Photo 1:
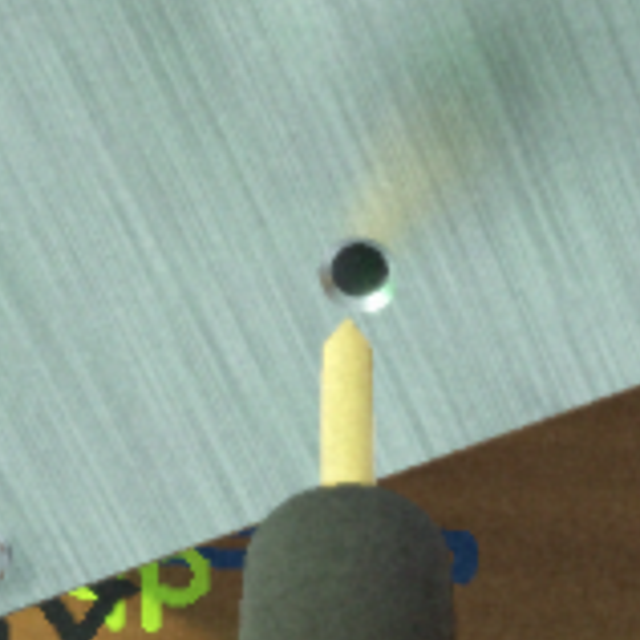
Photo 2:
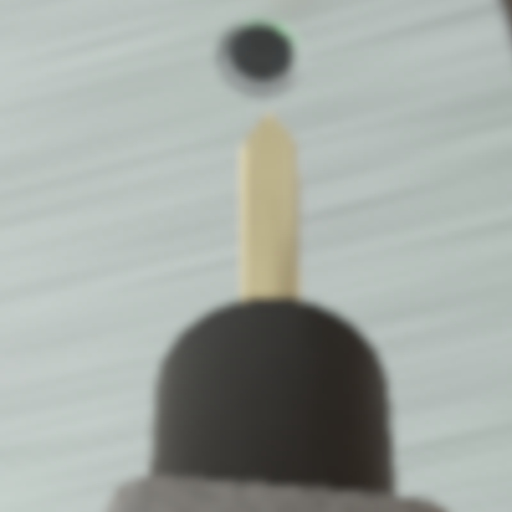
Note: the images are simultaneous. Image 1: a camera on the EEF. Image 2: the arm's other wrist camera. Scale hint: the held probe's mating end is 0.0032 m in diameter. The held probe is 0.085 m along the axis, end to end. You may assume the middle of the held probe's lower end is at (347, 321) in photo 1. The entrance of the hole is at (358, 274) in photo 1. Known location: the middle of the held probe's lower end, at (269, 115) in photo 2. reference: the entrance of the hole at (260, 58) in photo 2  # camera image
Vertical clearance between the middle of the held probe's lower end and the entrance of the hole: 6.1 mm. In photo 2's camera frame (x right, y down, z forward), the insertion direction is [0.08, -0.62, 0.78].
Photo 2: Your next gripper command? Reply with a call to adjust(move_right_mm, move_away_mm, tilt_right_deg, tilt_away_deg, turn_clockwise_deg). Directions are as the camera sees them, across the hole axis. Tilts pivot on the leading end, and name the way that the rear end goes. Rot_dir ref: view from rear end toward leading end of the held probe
adjust(-1.0, 0.0, -4, 6, 0)
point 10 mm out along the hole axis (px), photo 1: (342, 329)
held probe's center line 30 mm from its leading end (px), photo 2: (271, 379)
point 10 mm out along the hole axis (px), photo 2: (246, 147)
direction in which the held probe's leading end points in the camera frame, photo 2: [0.00, -0.54, 0.84]
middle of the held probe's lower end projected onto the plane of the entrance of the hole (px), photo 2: (277, 62)
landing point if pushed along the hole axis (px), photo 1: (357, 288)
